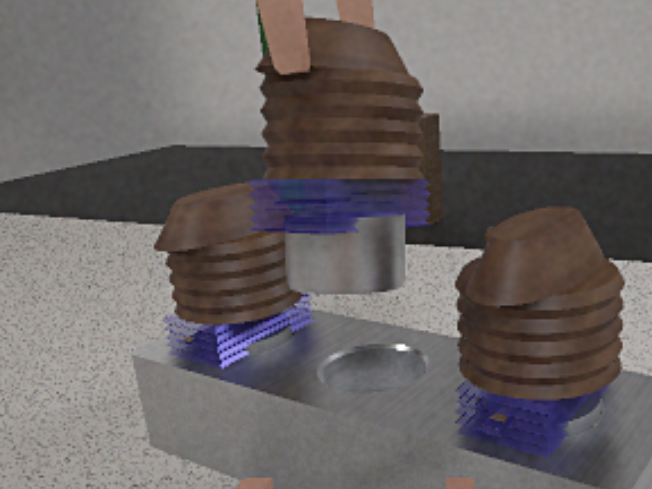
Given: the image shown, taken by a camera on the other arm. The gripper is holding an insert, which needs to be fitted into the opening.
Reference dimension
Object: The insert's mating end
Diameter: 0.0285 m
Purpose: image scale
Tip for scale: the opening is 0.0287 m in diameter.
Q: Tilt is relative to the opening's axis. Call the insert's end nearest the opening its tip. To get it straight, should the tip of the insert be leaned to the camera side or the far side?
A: Lean it 10° to the far side.
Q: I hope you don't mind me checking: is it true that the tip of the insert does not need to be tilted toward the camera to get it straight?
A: Yes
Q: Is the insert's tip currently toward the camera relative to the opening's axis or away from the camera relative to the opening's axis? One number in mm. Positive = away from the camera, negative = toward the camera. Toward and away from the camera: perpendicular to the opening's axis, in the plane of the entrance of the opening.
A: -14
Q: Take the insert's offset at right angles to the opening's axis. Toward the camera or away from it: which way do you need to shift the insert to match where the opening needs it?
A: Away
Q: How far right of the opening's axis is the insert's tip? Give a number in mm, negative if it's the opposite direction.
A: -5
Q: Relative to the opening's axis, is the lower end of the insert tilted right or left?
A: left
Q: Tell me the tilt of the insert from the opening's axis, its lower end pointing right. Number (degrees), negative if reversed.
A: -4
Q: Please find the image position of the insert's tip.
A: [346, 285]
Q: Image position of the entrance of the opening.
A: [373, 366]
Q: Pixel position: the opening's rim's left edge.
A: [320, 371]
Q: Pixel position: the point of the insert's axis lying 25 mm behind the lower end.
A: [344, 180]
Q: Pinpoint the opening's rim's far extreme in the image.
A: [370, 345]
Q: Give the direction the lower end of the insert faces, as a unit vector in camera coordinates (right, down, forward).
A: [0.00, 0.99, 0.16]
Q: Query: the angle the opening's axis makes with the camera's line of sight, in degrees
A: 65
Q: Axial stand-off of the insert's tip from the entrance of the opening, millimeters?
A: 29 mm
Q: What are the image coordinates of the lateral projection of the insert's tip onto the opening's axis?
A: [364, 266]
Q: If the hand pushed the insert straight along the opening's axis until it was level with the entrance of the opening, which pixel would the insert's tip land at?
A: [357, 392]
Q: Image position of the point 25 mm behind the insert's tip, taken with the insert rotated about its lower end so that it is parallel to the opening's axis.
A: [336, 182]
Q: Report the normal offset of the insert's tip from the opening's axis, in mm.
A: 15
